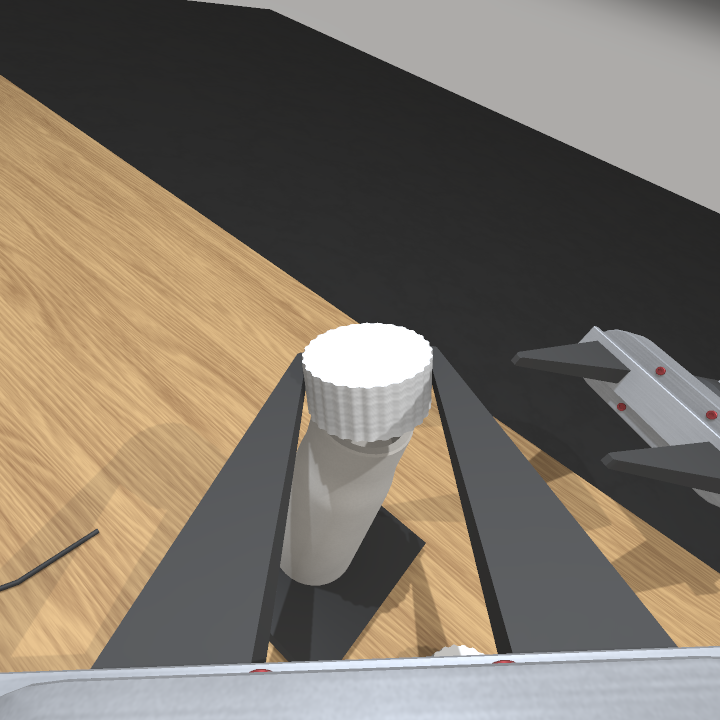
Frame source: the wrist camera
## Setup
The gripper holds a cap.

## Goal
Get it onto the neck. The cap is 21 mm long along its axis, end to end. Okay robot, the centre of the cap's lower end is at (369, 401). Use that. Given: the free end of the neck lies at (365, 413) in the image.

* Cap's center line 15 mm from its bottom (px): (367, 366)
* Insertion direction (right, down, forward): [-0.25, 0.71, 0.66]
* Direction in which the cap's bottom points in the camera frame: [0.05, 0.86, 0.51]
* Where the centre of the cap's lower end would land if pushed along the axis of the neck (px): (363, 415)
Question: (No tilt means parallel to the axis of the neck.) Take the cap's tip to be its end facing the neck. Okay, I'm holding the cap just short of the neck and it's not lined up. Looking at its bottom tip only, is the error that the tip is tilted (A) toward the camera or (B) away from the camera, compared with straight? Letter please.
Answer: A
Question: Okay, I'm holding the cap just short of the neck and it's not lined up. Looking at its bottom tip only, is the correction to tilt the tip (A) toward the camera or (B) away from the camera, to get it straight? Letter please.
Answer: B
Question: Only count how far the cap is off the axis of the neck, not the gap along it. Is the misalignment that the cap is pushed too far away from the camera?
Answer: No
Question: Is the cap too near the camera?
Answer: Yes
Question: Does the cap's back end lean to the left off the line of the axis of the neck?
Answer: Yes
